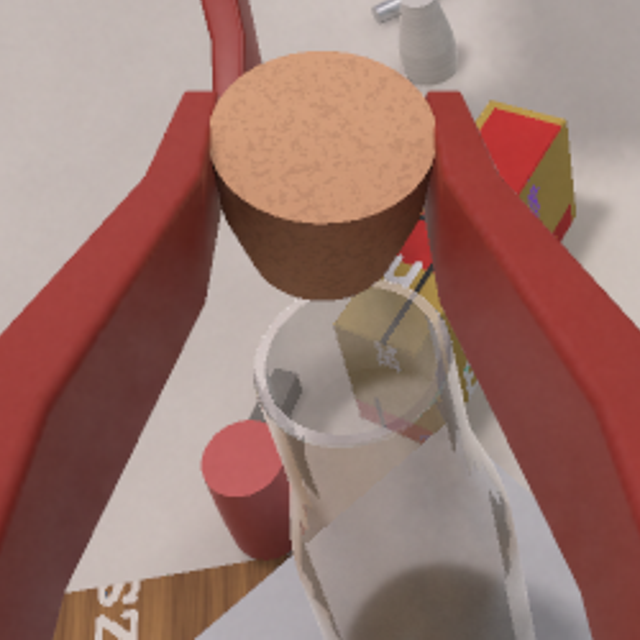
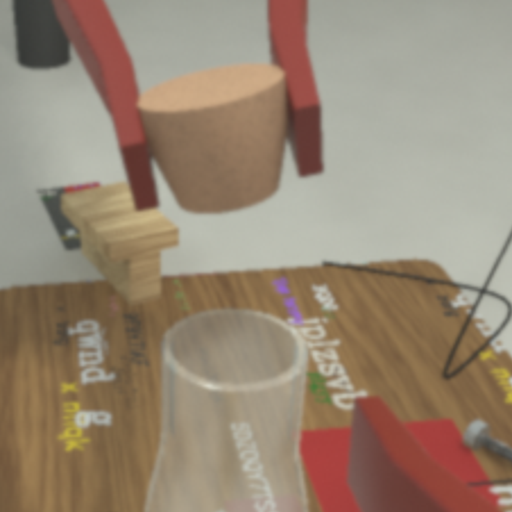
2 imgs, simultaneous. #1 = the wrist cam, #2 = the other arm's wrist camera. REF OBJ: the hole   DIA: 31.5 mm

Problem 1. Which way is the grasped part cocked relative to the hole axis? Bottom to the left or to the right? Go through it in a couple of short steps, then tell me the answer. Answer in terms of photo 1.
Bottom at [322, 237]
20 mm back along its center line: [322, 153]
If it were straight, that would be at [296, 145]
The difference has a component of 23.1 px to the right
At about 6.9 px/mm, that's 23.1 / 6.9 = 3.3 mm
Its top leans asin(3.3 / 20) = 9° that way, so its bottom points to the left
Answer: Left
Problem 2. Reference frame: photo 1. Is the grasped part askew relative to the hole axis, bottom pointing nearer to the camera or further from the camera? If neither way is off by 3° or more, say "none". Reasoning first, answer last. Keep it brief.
Bottom at [322, 237]
20 mm back along its center line: [322, 153]
If it were straight, that would be at [296, 145]
The difference has a component of 12.7 px nearer to the camera
At about 4.69 px/mm, that's 12.7 / 4.69 = 2.7 mm
Its top leans asin(2.7 / 20) = 8° that way, so its bottom points further from the camera
Answer: Further
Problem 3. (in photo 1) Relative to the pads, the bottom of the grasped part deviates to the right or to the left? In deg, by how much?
0°
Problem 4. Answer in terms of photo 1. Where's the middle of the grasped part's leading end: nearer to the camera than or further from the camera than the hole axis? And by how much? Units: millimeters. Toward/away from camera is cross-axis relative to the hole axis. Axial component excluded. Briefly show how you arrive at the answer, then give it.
Photo 1: bottom at [322, 237], hole at [351, 356]
Photo 2: bottom at [228, 193], hole at [234, 346]
Let g be the gap along the axis, d the offset away from photo 1's camera, and s the offset to the right in photo 1
s ≈ 1.0 mm
In photo 1 it looks 18.5 mm out along the axis: 0.62 g + 0.79 d = 18.5
In photo 2 it looks 34.7 mm out along the axis: 0.83 g - 0.52 d - 0.2 s = 34.7
Solving: g = 38.0 mm, d = -6.4 mm
Answer: Nearer, 6.4 mm
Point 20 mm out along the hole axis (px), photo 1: [330, 284]
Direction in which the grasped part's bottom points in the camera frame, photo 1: [0.00, 0.72, 0.69]
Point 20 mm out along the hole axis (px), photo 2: [238, 275]
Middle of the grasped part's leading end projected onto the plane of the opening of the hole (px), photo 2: [222, 333]
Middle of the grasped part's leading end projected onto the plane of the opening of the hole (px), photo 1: [364, 383]
